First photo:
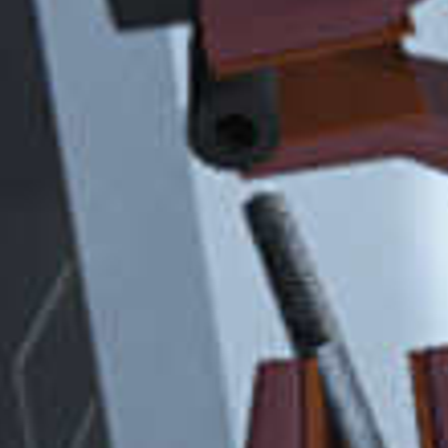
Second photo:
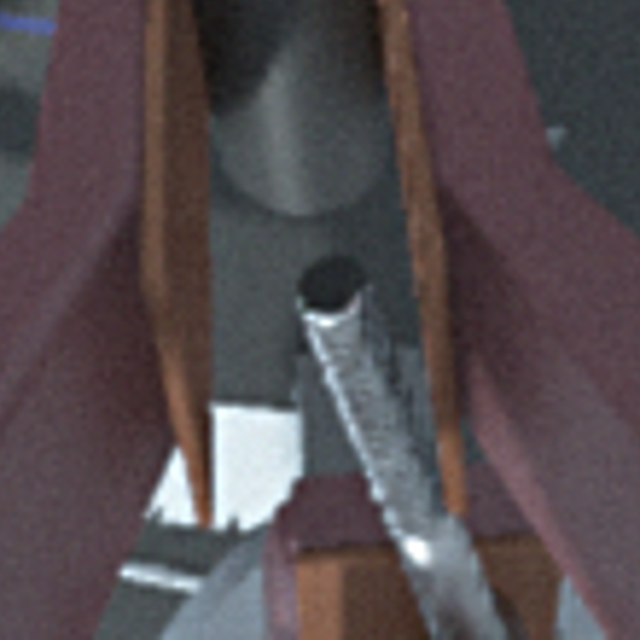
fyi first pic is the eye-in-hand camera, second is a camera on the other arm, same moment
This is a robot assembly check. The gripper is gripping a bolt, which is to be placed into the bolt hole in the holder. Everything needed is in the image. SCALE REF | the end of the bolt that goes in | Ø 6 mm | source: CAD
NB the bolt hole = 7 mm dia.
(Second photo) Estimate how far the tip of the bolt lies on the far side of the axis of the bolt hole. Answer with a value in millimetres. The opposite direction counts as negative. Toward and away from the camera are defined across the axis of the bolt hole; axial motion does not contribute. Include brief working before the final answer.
The second photo: tip at [330, 285], bolt hole at [303, 125]
The first photo: tip at [263, 203], bolt hole at [233, 134]
Let g be the gap along the axis, d the offset away from the second photo's camera, and s the offset to the right in the second photo
s ≈ 0.3 mm
In the second photo it looks 11.1 mm out along the axis: 0.56 g - 0.83 d = 11.1
In the first photo it looks 9.0 mm out along the axis: 0.61 g + 0.09 d + 0.79 s = 9.0
Solving: g = 14.9 mm, d = -3.3 mm
Final answer: -3.3
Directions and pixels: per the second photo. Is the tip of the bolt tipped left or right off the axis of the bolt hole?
left
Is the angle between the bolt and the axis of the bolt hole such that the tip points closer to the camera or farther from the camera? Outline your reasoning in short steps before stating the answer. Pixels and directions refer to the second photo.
Tip at [330, 285]
30 mm back along its center line: [441, 564]
If it were straight, that would be at [359, 487]
The difference has a component of 94.8 px closer to the camera
At about 14.0 px/mm, that's 94.8 / 14.0 = 6.8 mm
Its back end leans asin(6.8 / 30) = 13° that way, so its tip points farther from the camera
Final answer: farther
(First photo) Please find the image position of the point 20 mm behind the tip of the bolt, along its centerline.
[314, 336]
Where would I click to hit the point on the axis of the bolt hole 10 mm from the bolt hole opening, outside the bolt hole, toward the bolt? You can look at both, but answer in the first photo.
[235, 180]
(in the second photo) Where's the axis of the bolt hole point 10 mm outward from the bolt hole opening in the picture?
[314, 205]
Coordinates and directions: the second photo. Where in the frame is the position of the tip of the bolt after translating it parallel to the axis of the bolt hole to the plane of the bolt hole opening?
[313, 168]
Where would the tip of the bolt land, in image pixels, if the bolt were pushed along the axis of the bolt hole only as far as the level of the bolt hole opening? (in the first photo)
[258, 132]
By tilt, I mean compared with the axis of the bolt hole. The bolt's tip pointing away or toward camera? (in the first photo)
toward
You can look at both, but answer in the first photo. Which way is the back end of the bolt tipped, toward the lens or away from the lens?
Away from the lens
